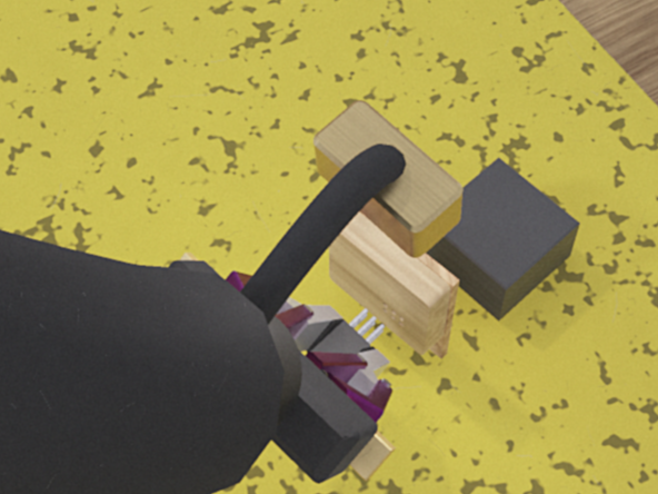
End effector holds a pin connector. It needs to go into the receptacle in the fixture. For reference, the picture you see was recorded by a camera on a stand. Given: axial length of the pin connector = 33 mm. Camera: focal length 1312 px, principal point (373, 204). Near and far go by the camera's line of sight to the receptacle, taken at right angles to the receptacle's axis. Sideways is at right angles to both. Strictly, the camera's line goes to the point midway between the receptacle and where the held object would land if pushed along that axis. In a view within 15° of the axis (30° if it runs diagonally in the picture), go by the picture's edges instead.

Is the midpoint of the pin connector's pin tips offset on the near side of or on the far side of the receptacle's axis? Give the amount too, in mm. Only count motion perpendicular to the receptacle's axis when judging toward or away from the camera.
Near side, 10 mm
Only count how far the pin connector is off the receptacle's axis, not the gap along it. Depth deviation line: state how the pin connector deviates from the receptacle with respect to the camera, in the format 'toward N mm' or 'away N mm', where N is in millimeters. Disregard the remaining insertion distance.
toward 10 mm
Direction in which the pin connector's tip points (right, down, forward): [0.69, -0.62, 0.38]
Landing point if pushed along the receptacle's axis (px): (392, 302)
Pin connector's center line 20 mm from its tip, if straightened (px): (343, 349)
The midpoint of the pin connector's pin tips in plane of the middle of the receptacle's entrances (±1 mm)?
No
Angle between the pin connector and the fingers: 58 deg
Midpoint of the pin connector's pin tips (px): (374, 320)
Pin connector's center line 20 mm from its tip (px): (342, 349)
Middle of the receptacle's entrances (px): (393, 314)
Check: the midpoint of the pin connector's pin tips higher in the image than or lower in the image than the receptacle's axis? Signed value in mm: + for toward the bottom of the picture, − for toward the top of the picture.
-4
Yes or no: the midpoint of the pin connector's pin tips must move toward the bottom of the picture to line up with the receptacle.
Yes
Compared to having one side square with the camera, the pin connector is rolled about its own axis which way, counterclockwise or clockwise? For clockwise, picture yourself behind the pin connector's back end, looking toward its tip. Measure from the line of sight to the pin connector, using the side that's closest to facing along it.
Counterclockwise
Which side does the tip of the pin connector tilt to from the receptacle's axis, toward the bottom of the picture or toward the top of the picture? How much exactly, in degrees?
0 deg
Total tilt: 2 deg
